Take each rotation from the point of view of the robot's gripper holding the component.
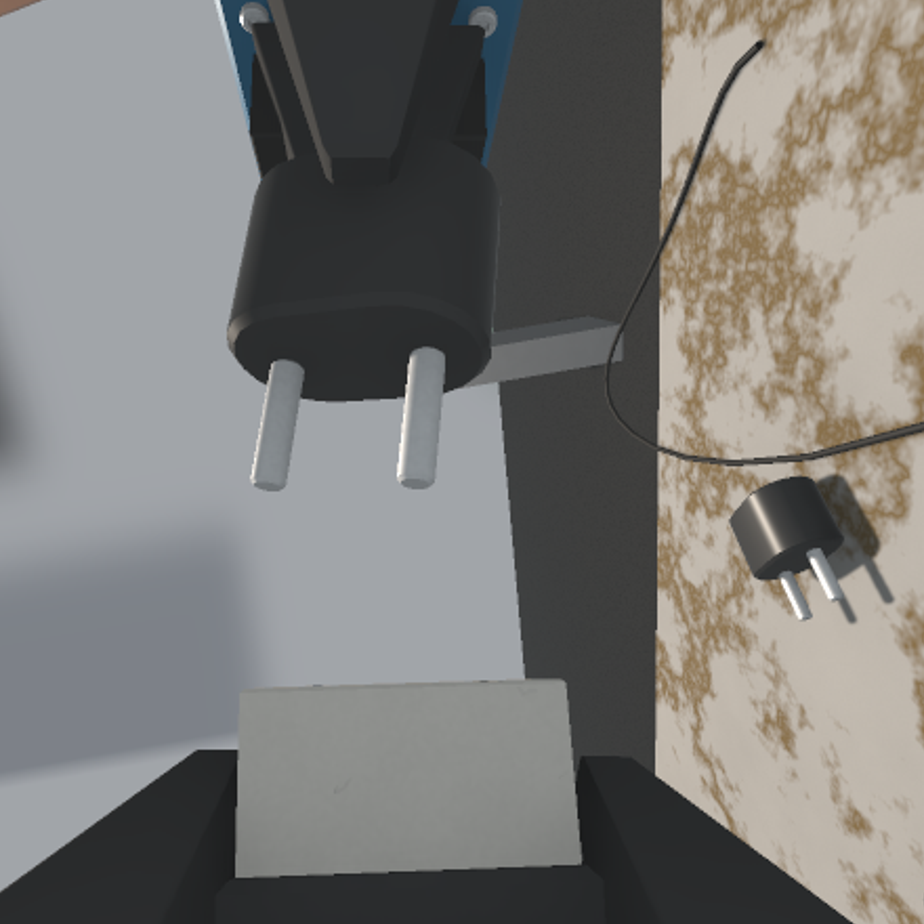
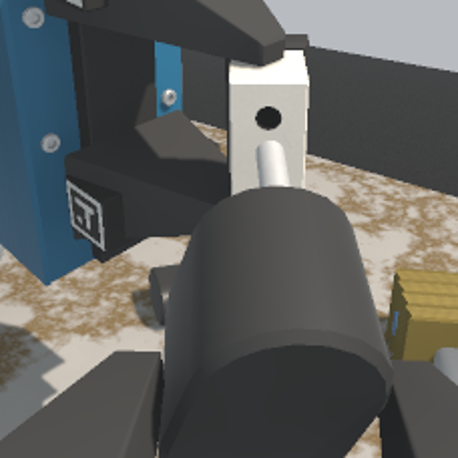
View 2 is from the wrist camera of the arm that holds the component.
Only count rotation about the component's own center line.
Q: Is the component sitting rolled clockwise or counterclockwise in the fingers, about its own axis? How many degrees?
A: clockwise, 19 degrees
